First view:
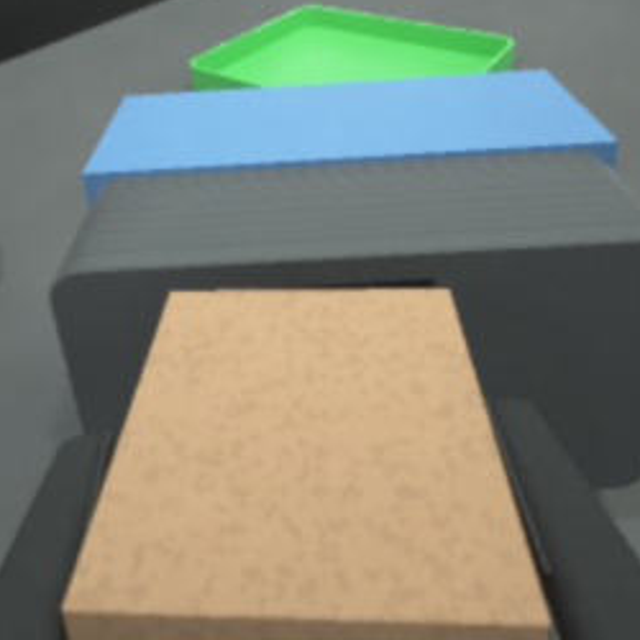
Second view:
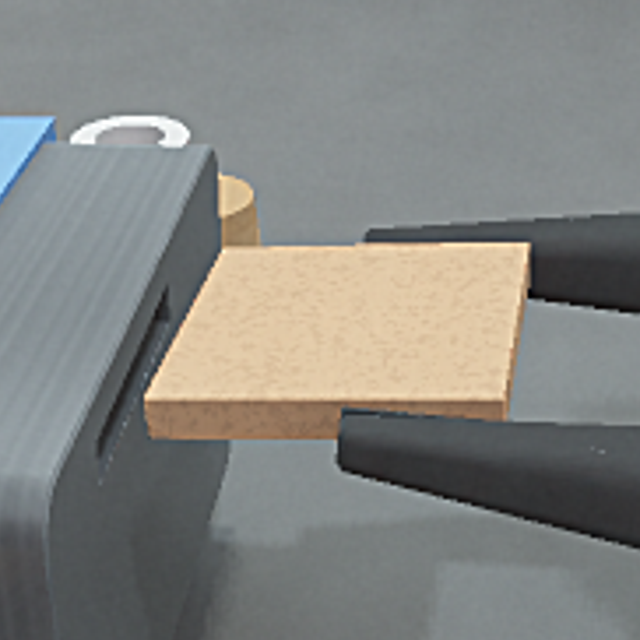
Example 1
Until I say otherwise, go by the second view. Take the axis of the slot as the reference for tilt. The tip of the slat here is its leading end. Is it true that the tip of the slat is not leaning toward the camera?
Yes

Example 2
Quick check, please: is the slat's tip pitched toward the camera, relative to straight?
No

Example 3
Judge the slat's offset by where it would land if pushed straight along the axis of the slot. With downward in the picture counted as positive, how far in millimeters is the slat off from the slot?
-6 mm

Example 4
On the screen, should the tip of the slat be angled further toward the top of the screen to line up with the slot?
Yes

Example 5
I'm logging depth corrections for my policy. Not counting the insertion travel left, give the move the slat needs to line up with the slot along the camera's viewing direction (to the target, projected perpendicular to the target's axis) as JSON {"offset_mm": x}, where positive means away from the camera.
{"offset_mm": 3}

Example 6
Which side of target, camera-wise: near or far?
Near.
